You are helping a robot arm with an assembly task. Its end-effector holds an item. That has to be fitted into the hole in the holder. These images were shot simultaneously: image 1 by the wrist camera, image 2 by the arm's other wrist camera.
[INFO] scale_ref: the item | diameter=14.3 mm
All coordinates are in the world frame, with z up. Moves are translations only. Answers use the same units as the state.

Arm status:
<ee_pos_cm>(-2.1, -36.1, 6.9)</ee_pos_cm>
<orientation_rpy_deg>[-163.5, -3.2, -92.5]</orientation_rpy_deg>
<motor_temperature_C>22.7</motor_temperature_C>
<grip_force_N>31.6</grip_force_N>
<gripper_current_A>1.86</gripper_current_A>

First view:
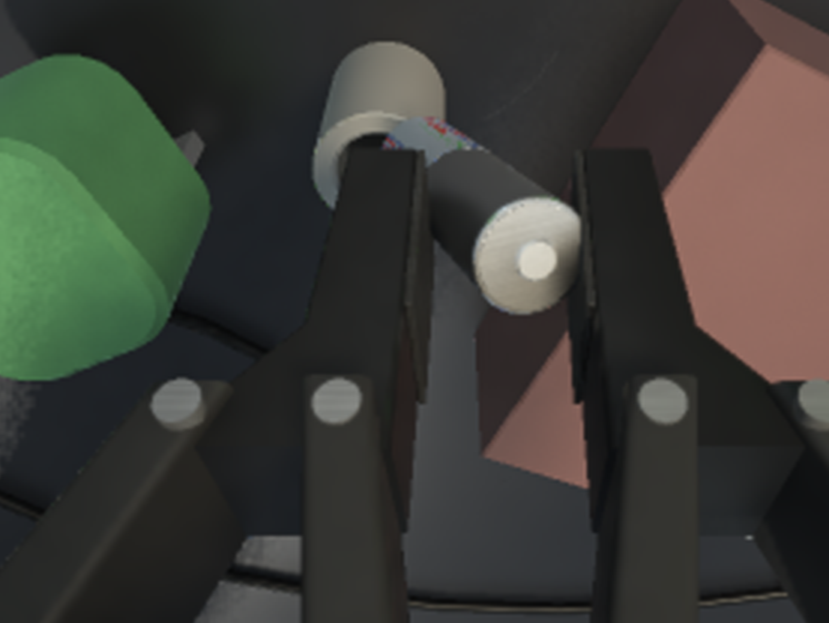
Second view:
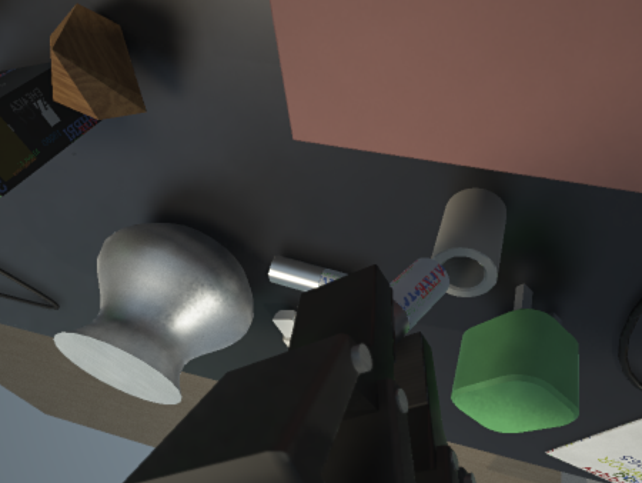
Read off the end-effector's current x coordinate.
-2.1 cm
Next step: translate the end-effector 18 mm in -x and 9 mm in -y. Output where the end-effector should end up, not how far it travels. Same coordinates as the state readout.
(-3.9, -37.0, 6.9)
